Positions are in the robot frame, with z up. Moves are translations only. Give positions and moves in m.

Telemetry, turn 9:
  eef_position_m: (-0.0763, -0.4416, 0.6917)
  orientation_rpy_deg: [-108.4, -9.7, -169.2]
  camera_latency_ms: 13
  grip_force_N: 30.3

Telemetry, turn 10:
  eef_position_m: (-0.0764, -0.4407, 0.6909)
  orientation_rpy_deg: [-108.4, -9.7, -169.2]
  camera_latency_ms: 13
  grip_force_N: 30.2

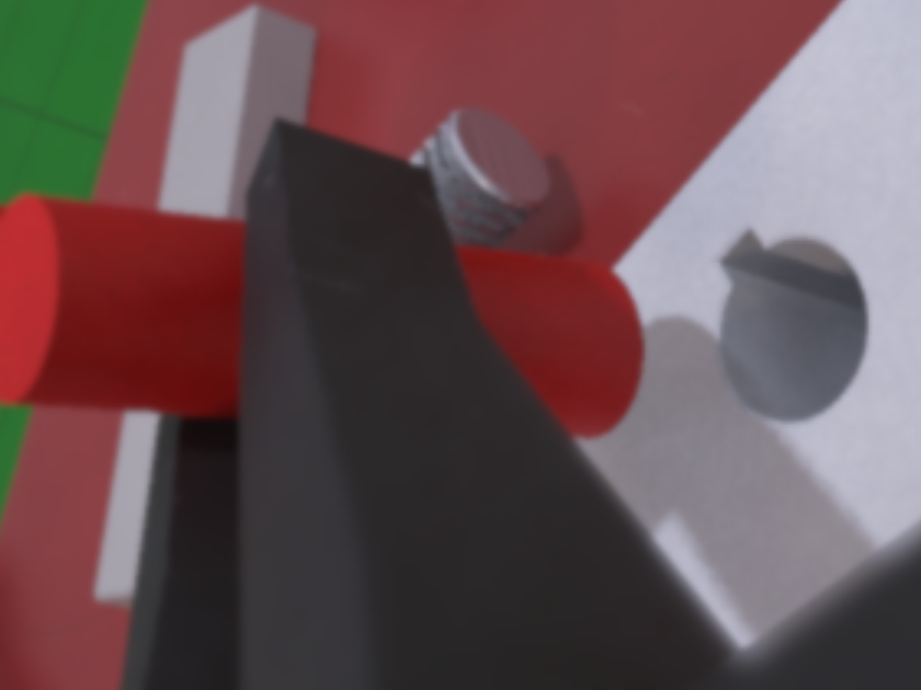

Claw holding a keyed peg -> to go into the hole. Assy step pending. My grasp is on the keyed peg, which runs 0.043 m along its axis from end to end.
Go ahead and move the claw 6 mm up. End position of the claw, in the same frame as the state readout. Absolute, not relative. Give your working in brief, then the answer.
Now at (-0.0764, -0.4407, 0.6909)
Move by (0.0000, 0.0000, 0.0060)
x: -0.0764 + 0.0000 = -0.0764
y: -0.4407 + 0.0000 = -0.4407
z: 0.6909 + 0.0060 = 0.6969
=> (-0.0764, -0.4407, 0.6969)

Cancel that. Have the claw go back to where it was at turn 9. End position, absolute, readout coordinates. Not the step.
(-0.0763, -0.4416, 0.6917)
